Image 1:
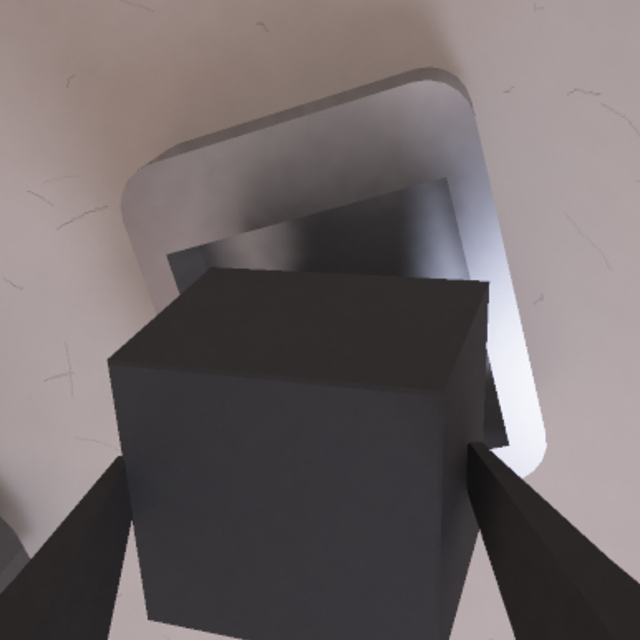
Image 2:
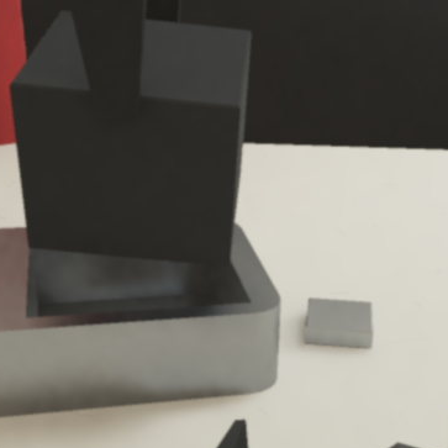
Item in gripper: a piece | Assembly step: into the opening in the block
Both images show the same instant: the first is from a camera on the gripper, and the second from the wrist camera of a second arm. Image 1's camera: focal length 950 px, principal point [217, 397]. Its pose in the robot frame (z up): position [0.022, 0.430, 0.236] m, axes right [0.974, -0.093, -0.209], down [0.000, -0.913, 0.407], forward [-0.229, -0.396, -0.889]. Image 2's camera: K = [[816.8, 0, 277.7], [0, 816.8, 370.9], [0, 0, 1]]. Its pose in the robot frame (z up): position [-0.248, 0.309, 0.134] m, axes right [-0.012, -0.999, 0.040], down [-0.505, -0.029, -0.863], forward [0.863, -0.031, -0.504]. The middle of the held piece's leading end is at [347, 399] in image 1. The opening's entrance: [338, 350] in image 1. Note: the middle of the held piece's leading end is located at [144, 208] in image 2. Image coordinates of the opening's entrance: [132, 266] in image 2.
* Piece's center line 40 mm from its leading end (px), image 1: [289, 497]
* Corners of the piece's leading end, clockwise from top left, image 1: [215, 269], [486, 282], [476, 526], [236, 491]
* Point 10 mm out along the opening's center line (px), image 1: [334, 366]
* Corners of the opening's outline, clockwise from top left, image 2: [29, 235], [214, 226], [251, 302], [25, 318]
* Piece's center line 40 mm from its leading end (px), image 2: [142, 85]
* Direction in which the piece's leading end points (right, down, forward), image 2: [-0.10, 0.75, 0.65]
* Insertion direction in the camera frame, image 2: [-0.04, 0.86, 0.50]
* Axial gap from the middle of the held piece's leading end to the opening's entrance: 18.4 mm
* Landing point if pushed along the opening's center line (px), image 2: [146, 262]
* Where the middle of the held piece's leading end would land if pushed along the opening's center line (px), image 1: [354, 367]
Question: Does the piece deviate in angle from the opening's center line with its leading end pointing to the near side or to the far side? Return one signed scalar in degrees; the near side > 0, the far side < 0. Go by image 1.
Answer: +6
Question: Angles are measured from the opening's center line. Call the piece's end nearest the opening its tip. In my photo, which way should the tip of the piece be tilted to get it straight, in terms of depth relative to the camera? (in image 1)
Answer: Away from the camera
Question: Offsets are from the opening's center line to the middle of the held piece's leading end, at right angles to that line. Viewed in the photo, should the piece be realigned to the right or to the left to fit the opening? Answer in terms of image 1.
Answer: Left
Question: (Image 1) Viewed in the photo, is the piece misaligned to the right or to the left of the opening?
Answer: Right
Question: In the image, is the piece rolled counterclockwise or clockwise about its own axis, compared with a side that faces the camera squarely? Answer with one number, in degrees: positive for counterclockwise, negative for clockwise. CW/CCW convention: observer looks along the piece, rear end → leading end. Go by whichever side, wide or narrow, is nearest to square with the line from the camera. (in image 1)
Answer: +28
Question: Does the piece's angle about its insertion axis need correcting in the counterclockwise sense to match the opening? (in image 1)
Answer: Yes.
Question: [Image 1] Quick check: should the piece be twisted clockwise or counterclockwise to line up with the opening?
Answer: counterclockwise
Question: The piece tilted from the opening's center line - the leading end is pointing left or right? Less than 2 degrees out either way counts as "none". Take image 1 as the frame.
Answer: Right
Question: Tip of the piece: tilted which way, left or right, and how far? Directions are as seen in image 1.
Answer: 9° to the right
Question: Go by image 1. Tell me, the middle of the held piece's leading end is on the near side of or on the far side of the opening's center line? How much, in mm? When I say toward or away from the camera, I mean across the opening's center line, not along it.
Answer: Far side, 3.2 mm
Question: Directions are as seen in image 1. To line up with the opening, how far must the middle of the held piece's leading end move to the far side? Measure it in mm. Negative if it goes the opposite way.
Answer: -3.2
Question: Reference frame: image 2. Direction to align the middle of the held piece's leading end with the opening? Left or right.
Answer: Left
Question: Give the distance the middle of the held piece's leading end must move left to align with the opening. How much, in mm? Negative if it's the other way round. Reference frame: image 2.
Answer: +4.7
